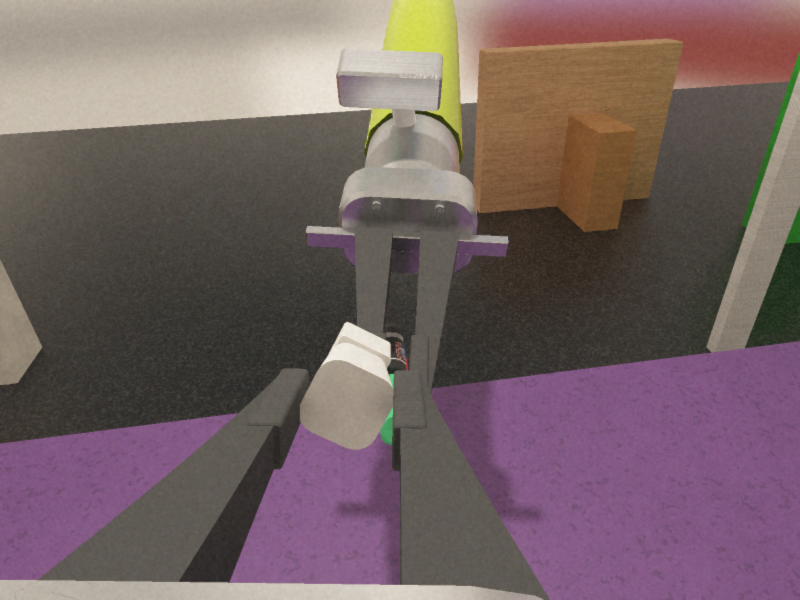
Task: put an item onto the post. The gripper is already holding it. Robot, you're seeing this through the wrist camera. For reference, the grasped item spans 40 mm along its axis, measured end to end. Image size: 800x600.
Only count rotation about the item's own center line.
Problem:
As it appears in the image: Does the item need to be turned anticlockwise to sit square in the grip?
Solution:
yes

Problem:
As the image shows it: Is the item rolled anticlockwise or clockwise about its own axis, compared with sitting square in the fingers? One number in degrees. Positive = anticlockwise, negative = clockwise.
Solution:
-26.5

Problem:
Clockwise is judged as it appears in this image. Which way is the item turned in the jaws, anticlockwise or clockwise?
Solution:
clockwise

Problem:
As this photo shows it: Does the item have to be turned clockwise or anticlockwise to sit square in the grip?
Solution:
anticlockwise

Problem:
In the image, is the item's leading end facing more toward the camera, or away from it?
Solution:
away
